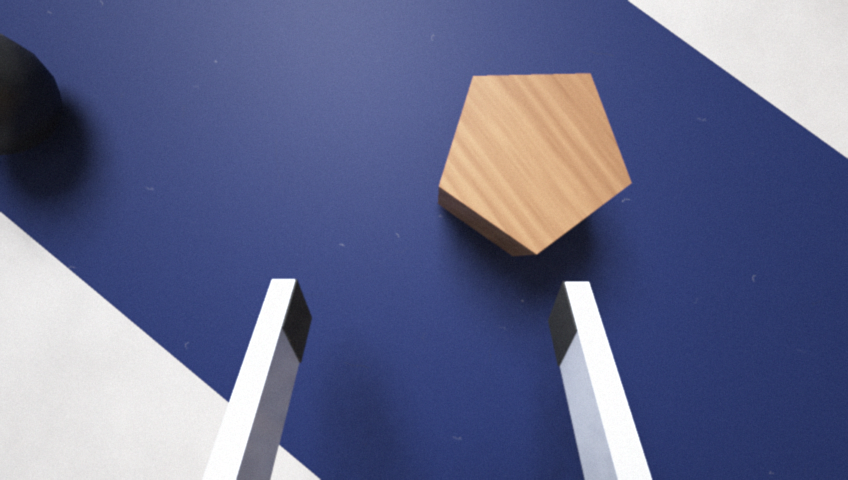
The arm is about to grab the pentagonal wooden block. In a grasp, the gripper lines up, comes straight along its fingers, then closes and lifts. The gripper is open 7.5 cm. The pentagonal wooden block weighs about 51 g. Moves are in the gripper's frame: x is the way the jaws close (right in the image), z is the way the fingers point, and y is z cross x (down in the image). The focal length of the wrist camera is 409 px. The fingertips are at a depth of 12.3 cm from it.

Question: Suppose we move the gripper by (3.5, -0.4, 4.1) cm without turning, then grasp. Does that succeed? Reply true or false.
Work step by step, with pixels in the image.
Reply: Open fingertips: (424, 201) and (633, 202)
Their height above the table: 1.5 cm
Way in: clear.
The fingers overlap it by 2.8 cm from their tips.
Width at the pads: 5.8 cm
Once gripped, the pads press on it head-on.
Weight: about 51 g
Center of mass: (521, 167)
The pads can hold that.
Answer: true
